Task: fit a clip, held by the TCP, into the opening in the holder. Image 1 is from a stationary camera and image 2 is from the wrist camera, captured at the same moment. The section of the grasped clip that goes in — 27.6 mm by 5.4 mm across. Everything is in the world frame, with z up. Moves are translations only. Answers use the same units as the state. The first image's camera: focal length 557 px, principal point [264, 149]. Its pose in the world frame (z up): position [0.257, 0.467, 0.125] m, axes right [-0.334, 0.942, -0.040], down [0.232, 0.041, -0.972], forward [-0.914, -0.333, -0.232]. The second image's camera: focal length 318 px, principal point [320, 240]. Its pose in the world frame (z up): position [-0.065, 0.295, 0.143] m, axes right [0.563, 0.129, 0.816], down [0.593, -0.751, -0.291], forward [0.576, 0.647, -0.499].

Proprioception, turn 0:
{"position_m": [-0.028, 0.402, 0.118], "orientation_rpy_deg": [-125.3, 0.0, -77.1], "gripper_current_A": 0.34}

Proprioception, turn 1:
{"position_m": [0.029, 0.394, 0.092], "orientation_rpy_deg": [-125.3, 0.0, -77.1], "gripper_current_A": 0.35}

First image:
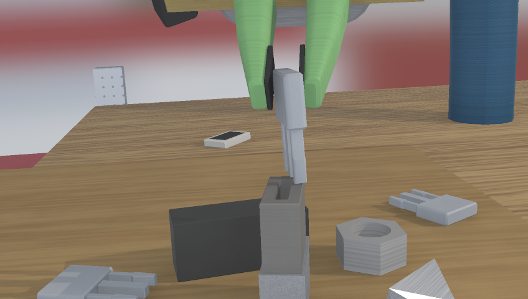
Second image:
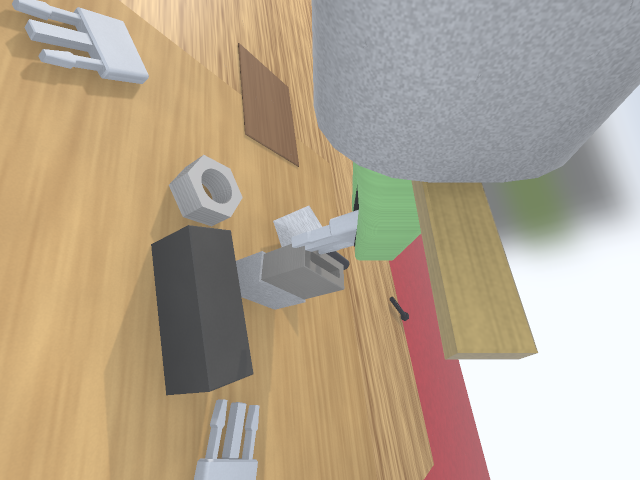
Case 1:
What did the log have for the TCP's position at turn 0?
[-0.028, 0.402, 0.118]
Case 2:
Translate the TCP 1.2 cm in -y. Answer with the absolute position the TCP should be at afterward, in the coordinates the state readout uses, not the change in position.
[0.029, 0.382, 0.092]
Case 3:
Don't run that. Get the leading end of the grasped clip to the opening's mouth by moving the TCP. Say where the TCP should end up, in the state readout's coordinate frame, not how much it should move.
[0.047, 0.394, 0.091]
